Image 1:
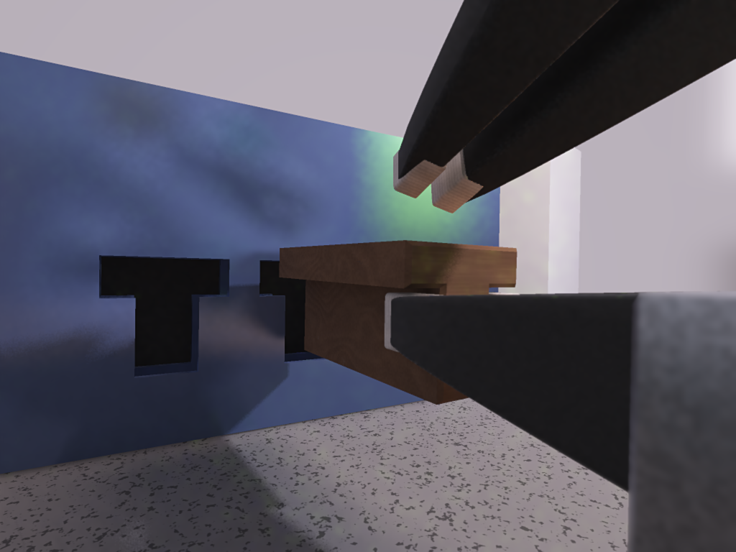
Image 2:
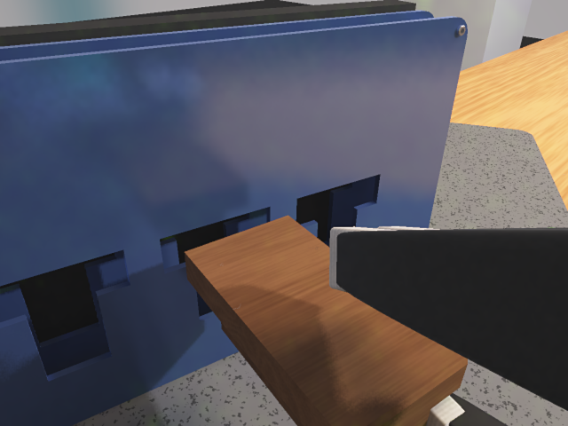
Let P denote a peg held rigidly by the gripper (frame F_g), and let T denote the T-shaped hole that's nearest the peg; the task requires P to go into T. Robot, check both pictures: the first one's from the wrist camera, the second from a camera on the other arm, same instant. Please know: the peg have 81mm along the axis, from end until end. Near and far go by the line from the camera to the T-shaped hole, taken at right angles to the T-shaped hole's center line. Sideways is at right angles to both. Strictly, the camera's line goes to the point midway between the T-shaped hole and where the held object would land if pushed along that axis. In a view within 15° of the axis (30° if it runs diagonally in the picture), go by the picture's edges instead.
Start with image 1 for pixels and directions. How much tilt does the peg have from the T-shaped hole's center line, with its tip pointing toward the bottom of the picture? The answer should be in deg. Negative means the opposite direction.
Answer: -0.3
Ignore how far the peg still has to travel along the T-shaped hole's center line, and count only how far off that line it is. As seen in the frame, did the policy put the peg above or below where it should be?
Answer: Above
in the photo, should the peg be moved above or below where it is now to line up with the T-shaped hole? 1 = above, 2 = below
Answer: 2
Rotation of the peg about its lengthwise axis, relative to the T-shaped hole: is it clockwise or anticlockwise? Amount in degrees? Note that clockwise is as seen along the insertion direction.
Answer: 0.0°
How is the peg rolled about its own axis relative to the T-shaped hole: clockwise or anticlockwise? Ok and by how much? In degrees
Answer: 0.0°
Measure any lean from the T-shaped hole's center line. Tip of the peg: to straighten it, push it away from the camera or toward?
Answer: Away
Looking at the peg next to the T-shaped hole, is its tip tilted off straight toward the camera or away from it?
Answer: Its tip is tilted off toward the camera.
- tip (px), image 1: (323, 299)
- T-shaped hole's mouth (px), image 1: (308, 311)
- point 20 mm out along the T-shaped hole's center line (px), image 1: (327, 315)
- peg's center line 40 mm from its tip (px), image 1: (378, 308)
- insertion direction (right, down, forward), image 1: [-0.51, -0.01, 0.86]
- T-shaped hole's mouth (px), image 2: (221, 269)
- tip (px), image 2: (239, 276)
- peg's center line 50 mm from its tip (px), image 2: (324, 368)
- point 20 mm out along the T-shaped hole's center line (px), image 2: (244, 298)
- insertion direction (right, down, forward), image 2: [-0.53, -0.44, 0.72]
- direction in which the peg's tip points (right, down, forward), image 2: [-0.58, -0.44, 0.69]
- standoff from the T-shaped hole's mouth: 14.9 mm
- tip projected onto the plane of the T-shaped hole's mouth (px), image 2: (221, 256)
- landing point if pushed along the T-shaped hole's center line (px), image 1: (310, 297)
